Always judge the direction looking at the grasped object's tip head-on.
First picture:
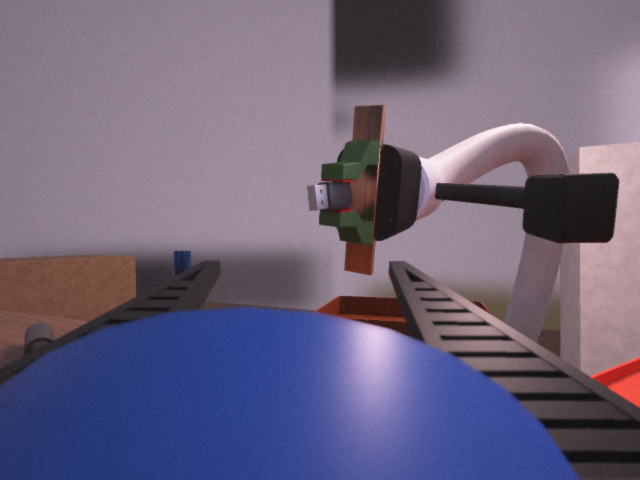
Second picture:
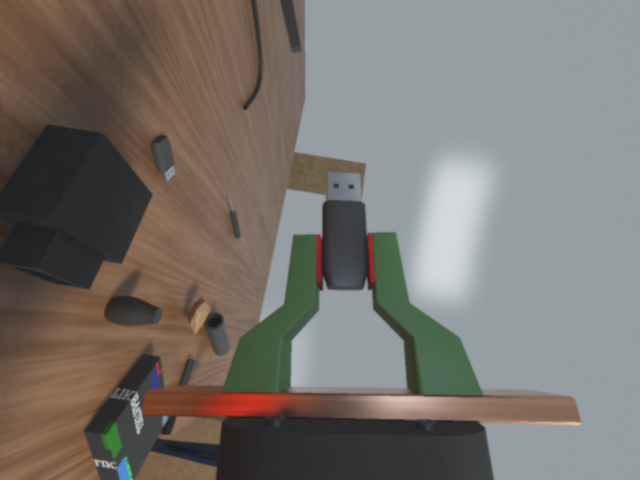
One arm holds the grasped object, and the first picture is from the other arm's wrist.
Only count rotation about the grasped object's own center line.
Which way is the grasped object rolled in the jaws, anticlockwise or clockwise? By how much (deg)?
9.7° anticlockwise
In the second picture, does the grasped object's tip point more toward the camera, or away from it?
Away
